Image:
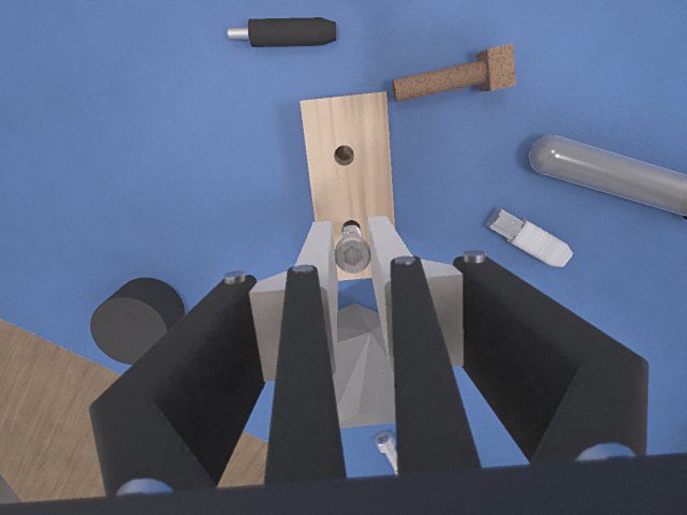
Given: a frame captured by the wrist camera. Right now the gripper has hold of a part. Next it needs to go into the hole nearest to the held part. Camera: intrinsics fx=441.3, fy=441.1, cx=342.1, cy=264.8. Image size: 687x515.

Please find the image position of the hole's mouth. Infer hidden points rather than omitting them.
[351, 229]
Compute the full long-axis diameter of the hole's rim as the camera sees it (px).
19
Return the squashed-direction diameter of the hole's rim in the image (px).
18
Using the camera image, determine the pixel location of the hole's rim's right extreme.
[360, 228]
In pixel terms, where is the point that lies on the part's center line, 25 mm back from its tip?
[351, 242]
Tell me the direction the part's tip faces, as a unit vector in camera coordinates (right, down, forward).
[0.01, -0.22, 0.98]
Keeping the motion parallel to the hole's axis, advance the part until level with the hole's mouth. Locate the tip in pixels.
[350, 226]
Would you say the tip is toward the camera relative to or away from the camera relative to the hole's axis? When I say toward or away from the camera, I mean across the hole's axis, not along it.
toward
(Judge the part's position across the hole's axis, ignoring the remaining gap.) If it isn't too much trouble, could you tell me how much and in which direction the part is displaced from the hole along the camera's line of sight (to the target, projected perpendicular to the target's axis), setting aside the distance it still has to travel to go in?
1.3 mm toward the camera
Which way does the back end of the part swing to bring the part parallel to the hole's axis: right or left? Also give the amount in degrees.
0 degrees
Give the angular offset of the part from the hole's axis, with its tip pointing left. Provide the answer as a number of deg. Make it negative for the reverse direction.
0
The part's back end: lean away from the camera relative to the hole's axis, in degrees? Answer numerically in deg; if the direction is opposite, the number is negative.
-8
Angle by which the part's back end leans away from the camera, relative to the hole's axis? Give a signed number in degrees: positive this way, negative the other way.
-8
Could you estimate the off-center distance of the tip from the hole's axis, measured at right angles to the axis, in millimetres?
1.3
